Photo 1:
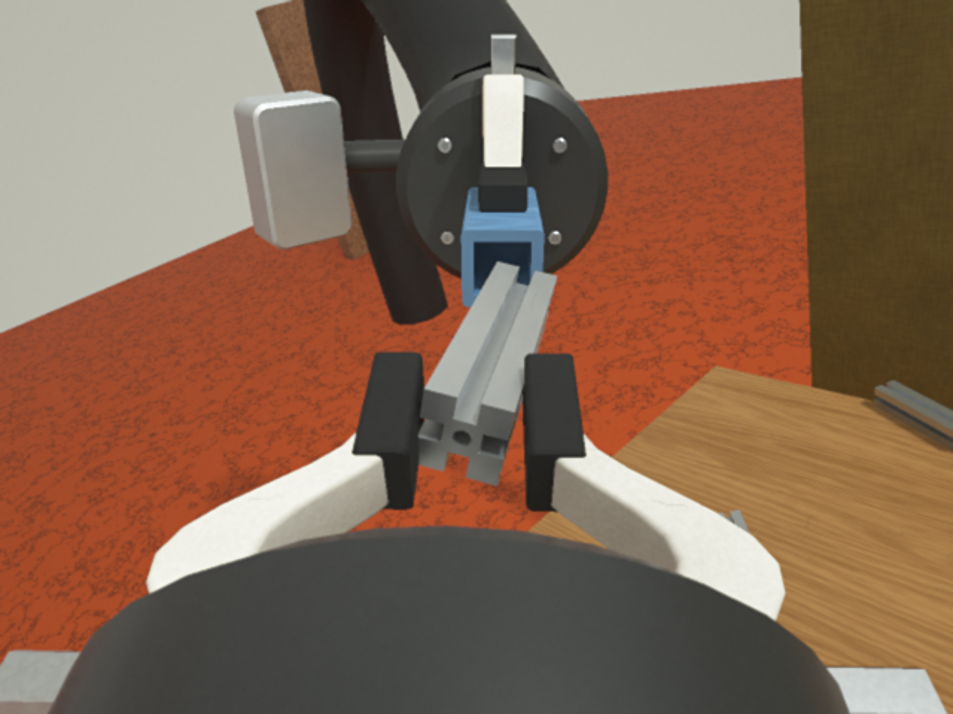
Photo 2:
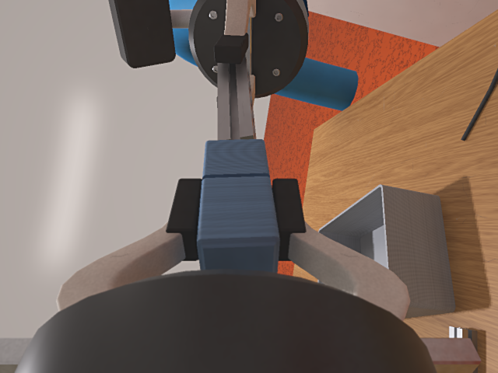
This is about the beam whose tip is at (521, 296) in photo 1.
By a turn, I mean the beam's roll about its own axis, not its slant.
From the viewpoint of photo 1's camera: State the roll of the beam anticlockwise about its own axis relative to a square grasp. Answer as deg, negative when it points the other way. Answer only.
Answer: -10

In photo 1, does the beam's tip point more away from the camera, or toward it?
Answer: Away

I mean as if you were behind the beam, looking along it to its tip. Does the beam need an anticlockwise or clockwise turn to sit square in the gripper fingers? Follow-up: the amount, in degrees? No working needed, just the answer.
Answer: Anticlockwise, 10 degrees

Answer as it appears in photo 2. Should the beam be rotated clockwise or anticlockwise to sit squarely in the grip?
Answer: Clockwise
